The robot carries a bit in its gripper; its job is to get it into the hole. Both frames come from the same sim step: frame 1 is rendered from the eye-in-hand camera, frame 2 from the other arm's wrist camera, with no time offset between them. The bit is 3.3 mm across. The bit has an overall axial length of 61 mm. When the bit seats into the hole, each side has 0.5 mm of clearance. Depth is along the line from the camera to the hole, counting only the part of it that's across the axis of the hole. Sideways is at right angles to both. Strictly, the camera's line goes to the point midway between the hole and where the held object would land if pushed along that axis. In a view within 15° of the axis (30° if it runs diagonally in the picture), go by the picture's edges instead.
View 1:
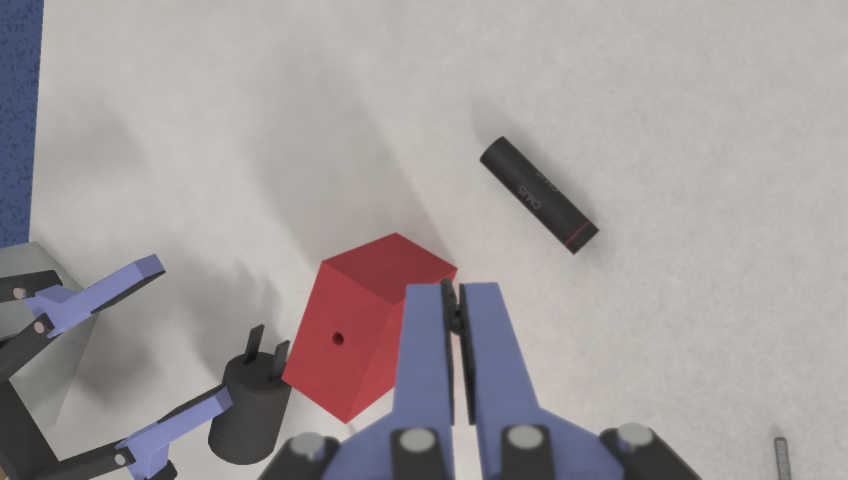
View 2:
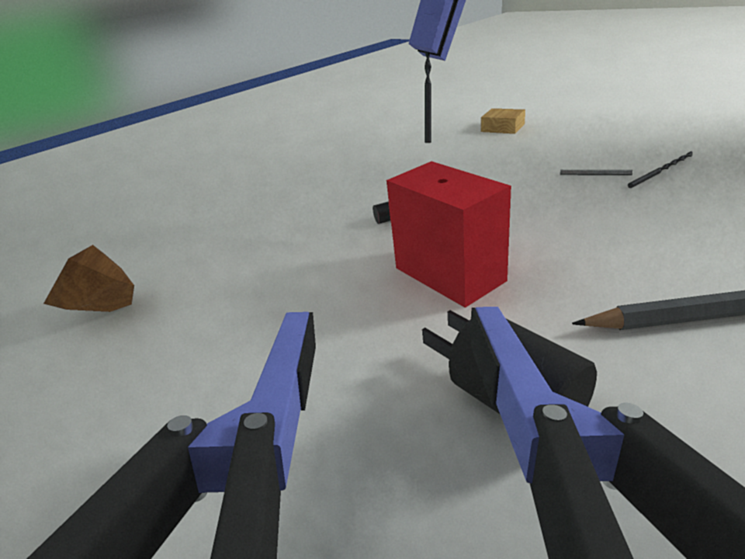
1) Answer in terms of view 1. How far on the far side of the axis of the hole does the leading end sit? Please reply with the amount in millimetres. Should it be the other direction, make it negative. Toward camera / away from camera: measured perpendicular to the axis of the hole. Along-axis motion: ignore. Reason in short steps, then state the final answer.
View 1: leading end at [445, 283], hole at [337, 338]
View 2: leading end at [428, 142], hole at [442, 180]
Let g be the gap along the axis, d the offset away from view 1's camera, and s the offset downward in view 1
s ≈ 1.8 mm
In view 1 it looks -32.0 mm out along the axis: 0.64 g + 0.77 d - 0.01 s = -32.0
In view 2 it looks 18.3 mm out along the axis: 0.92 g - 0.39 d + 0.07 s = 18.3
Solving: g = 1.6 mm, d = -42.9 mm
Answer: -42.9
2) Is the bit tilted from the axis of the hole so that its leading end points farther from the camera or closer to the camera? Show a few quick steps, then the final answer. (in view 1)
Leading end at [445, 283]
50 mm back along its center line: [454, 318]
If it were straight, that would be at [341, 345]
The difference has a component of 94.1 px closer to the camera
At about 4.08 px/mm, that's 94.1 / 4.08 = 23.1 mm
Its back end leans asin(23.1 / 50) = 28° that way, so its leading end points farther from the camera
Answer: Farther
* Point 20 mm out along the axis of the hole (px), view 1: [296, 362]
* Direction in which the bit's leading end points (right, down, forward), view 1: [0.00, -0.07, 1.00]
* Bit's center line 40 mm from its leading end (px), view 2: [427, 55]
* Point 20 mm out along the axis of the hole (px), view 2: [440, 132]
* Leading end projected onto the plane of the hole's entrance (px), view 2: [428, 146]
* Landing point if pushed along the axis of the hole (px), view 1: [448, 281]
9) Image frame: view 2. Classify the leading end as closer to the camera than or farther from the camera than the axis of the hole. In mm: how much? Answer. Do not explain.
Farther, 42.7 mm
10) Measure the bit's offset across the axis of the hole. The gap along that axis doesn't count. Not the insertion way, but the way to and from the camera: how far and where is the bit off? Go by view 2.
42.7 mm too far from the camera
